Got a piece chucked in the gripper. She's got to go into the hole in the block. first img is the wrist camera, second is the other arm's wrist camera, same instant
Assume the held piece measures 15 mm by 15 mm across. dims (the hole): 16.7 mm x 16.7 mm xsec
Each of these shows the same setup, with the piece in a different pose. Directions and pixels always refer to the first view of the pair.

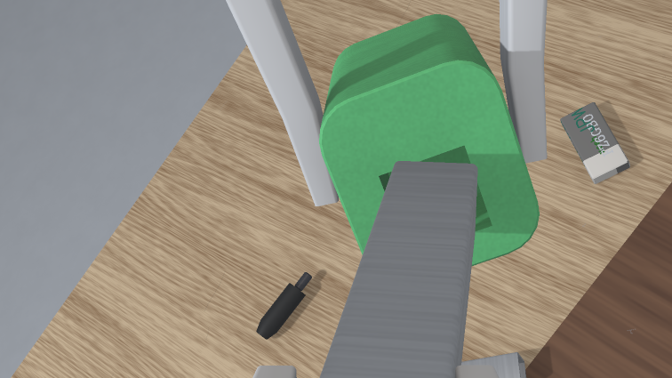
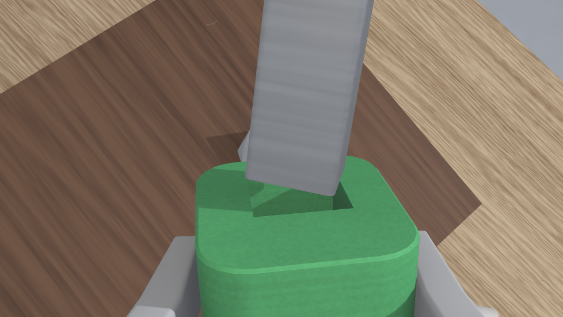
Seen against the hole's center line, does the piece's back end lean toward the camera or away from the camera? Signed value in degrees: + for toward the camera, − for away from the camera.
-2
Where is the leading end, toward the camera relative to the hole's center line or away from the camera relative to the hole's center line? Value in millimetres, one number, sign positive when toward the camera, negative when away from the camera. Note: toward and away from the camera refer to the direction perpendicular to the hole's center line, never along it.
+1.6
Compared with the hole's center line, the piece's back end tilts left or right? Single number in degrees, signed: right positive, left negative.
-9
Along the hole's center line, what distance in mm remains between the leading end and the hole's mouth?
4.5 mm

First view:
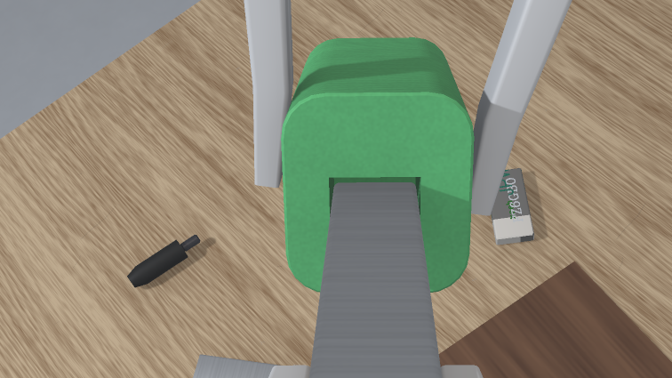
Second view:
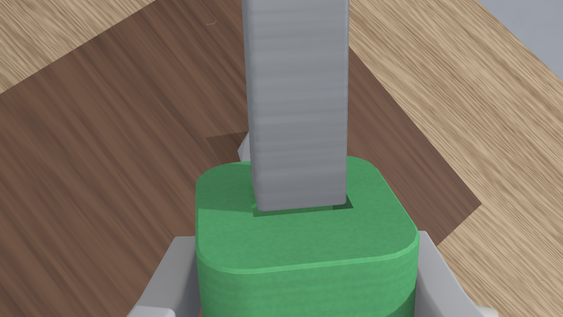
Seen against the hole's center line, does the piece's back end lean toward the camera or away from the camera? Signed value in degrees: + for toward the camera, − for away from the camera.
0
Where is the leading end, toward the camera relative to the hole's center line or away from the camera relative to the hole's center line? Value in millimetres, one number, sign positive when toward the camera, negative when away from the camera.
0.0
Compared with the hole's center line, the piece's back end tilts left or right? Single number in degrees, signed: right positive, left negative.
0
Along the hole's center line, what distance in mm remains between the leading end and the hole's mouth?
0.4 mm
